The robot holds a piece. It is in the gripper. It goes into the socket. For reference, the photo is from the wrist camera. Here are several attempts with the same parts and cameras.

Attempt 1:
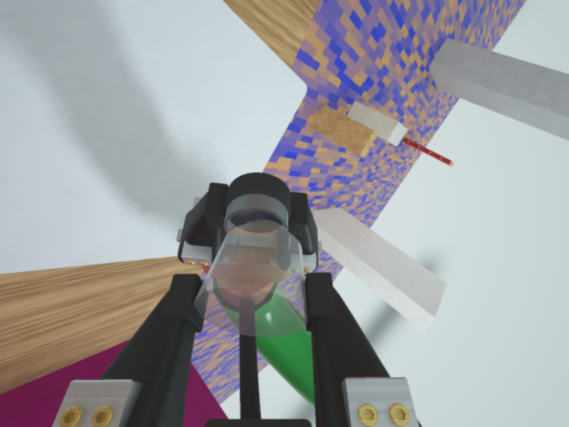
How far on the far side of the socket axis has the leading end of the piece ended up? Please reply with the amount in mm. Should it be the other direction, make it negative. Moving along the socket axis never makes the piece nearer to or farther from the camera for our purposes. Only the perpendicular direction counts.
-1.0

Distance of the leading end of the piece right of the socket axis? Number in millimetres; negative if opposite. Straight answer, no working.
4.8

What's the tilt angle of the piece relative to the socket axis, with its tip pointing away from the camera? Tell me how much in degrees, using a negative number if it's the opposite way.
3

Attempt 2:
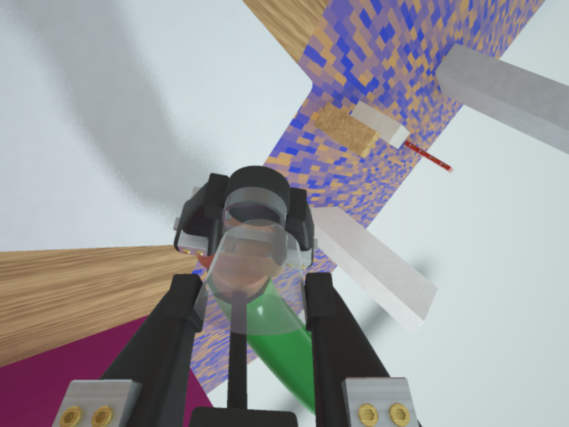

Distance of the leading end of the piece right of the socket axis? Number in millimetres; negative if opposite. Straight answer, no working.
4.9

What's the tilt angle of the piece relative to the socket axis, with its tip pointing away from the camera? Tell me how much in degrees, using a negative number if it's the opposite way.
2

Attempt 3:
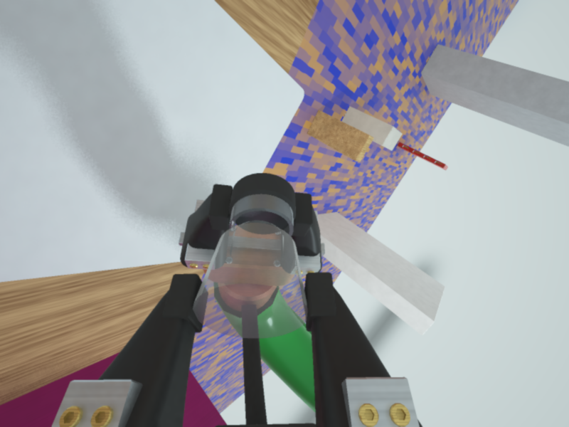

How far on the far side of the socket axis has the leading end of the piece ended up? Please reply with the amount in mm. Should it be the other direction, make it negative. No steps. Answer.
1.5

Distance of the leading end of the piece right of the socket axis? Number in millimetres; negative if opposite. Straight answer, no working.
-1.2

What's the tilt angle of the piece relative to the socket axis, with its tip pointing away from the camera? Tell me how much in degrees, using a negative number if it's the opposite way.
5

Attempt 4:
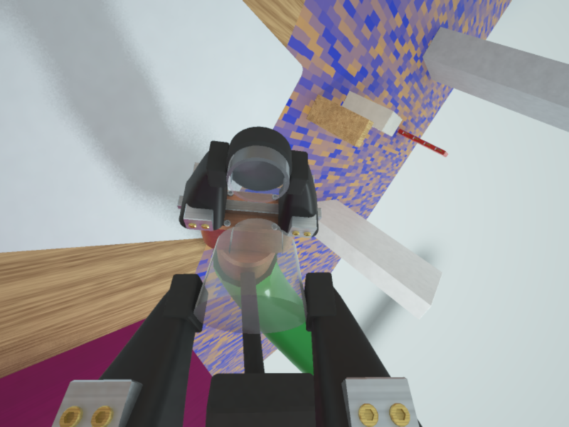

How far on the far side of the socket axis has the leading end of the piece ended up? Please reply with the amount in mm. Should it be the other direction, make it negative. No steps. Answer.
10.7

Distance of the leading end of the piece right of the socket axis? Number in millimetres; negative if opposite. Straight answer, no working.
1.4

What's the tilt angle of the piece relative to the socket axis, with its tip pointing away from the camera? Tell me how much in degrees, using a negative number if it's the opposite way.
0

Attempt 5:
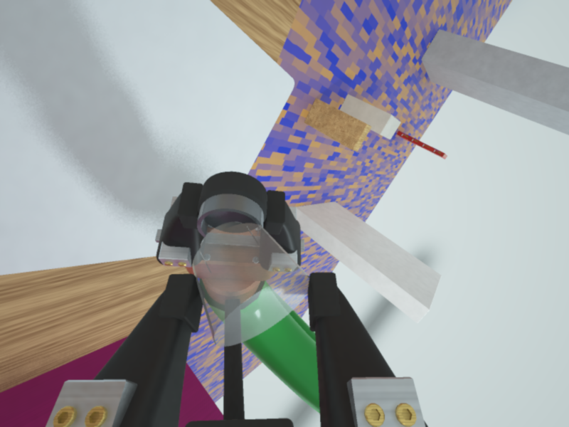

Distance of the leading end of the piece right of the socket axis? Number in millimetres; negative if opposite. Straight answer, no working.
-1.9

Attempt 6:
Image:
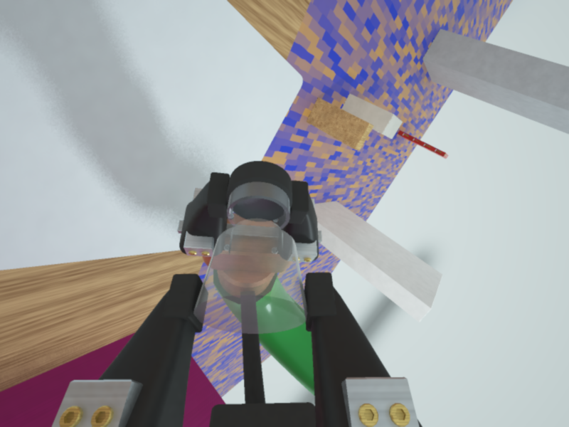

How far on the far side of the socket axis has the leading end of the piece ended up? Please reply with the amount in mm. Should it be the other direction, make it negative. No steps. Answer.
0.0

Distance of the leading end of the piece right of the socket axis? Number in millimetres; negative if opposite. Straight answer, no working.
0.0

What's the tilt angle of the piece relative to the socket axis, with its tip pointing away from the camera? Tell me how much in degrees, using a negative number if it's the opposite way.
0

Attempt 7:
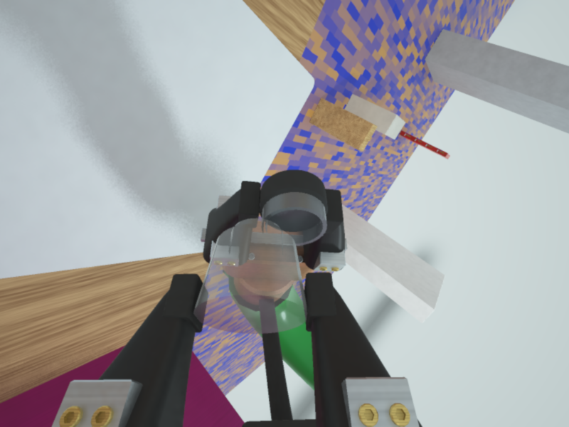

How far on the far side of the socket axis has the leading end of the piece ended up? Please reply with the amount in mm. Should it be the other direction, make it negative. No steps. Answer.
1.6

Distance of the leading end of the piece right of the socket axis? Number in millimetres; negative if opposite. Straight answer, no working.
-17.6

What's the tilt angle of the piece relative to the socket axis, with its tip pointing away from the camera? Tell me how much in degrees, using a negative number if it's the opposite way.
0

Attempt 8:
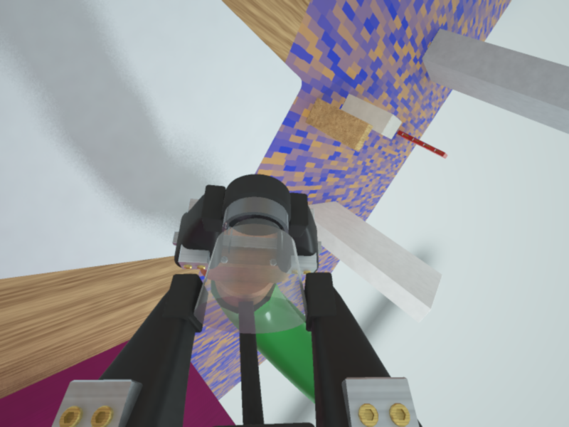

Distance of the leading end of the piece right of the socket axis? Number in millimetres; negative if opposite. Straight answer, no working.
0.6

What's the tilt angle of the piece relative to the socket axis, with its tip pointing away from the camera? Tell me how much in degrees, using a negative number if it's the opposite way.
0
